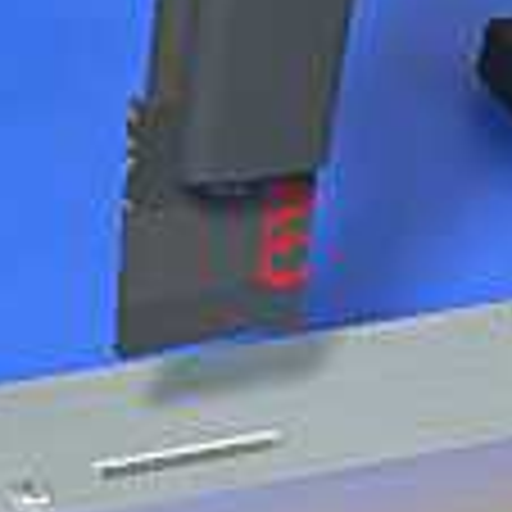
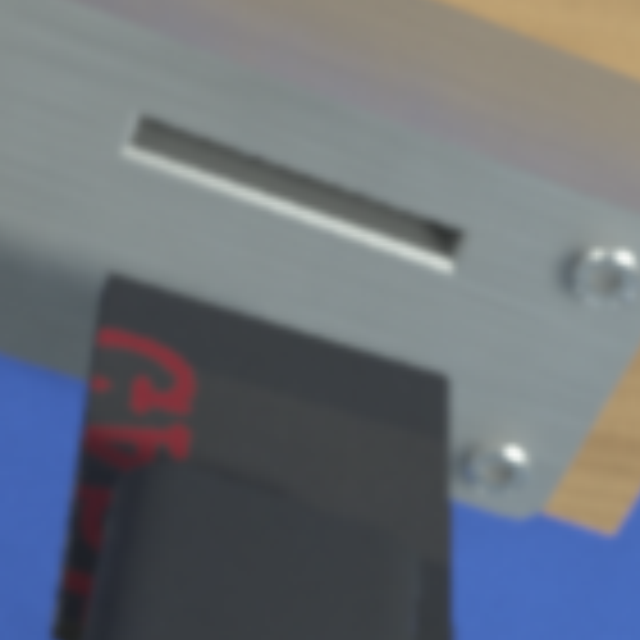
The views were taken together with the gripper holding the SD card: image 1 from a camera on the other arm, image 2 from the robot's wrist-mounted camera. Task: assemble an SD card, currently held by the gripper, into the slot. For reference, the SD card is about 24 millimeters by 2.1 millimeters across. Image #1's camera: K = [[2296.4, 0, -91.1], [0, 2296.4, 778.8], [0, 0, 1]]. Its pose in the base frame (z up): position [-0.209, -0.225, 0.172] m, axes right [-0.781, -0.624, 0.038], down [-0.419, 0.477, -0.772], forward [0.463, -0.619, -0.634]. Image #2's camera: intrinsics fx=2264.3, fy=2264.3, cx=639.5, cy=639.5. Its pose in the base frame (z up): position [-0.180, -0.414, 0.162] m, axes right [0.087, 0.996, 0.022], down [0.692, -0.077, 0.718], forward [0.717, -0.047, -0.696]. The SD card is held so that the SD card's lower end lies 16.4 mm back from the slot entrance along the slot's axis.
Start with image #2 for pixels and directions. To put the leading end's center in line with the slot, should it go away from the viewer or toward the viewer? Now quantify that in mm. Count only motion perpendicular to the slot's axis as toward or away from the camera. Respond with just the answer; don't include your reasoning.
0 mm
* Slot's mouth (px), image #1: (192, 455)
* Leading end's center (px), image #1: (207, 338)
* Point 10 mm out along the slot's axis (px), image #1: (201, 384)
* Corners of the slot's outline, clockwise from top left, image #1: (97, 465), (274, 433), (285, 445), (107, 477)
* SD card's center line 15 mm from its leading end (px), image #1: (217, 224)
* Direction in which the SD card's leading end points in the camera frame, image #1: [0.01, 0.76, 0.65]
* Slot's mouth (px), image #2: (298, 194)
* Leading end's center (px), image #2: (278, 334)
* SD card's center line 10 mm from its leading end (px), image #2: (272, 431)
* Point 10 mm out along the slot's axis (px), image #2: (287, 277)
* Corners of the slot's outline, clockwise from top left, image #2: (138, 118), (464, 236), (449, 265), (127, 150)
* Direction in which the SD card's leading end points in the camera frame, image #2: [-0.07, -0.73, 0.68]
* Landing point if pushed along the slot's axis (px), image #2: (298, 194)
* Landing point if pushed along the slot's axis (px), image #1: (192, 454)
